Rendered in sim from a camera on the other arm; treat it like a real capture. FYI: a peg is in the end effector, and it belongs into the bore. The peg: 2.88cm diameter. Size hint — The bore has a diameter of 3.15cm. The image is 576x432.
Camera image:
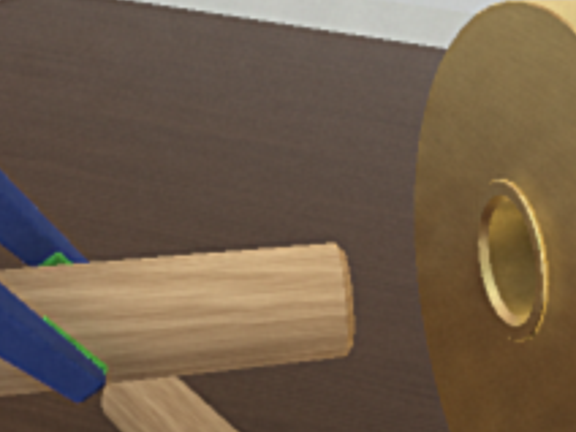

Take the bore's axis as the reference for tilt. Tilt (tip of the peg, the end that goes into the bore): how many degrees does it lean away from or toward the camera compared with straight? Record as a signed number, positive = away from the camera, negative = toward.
-8°
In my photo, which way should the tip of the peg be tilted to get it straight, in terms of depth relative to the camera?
Away from the camera
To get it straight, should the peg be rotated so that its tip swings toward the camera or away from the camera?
Away from the camera
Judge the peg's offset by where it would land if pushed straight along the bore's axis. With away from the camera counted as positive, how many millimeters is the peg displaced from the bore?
4.7 mm
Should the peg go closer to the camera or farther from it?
Closer
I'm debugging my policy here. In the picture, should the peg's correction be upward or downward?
Upward
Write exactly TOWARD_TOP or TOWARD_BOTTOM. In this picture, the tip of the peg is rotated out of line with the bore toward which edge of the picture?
TOWARD_BOTTOM
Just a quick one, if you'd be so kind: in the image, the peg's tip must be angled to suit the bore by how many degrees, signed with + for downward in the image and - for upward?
-3°
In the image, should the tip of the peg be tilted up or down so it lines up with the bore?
up
